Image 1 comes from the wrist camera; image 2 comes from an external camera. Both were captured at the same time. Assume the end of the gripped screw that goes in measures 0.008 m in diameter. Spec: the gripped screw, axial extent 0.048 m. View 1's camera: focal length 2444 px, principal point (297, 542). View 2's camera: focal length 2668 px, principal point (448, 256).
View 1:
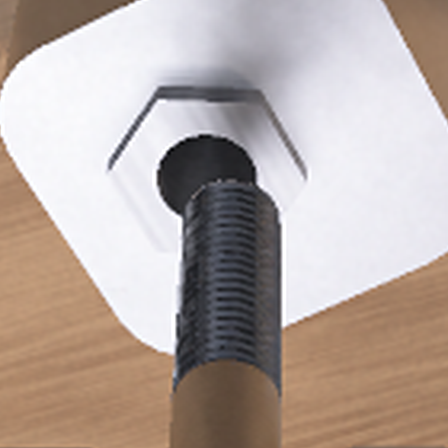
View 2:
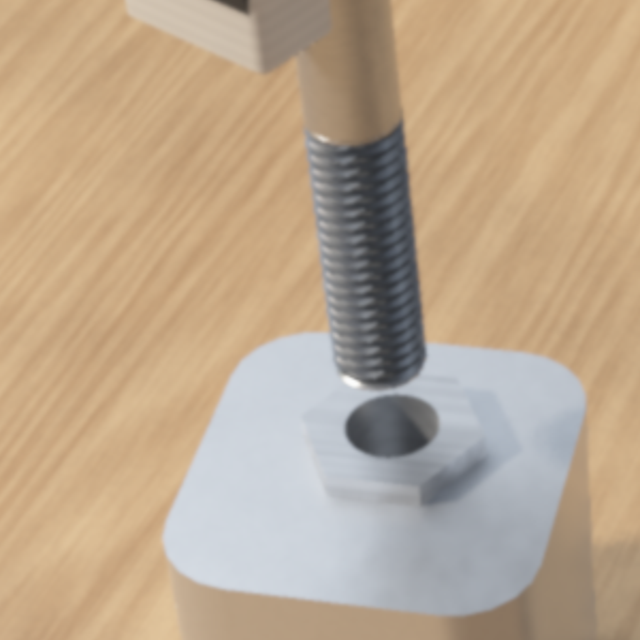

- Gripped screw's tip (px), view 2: (380, 363)
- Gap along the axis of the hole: 10 mm
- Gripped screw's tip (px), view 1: (232, 220)
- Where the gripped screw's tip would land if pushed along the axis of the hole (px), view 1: (233, 161)
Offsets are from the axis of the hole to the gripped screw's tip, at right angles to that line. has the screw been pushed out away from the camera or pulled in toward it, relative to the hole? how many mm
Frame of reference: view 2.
pulled in toward the camera, 3 mm
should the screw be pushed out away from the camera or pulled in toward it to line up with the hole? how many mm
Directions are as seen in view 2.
pushed out away from the camera, 3 mm
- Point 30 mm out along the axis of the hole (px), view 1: (197, 385)
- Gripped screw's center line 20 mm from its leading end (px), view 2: (358, 169)
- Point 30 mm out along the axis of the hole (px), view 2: (362, 144)
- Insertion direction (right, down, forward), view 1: [-0.01, -0.62, 0.79]
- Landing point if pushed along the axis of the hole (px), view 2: (389, 447)
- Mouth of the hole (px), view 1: (207, 179)
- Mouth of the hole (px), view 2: (392, 425)
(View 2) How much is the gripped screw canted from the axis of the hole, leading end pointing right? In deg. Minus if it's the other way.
0.3
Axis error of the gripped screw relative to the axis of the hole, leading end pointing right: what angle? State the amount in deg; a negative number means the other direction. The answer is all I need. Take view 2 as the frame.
0.3
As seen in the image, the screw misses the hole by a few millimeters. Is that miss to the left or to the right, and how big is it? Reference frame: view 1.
To the right, 2 mm
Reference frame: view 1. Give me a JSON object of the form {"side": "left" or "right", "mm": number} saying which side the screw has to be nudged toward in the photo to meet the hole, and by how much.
{"side": "left", "mm": 2}
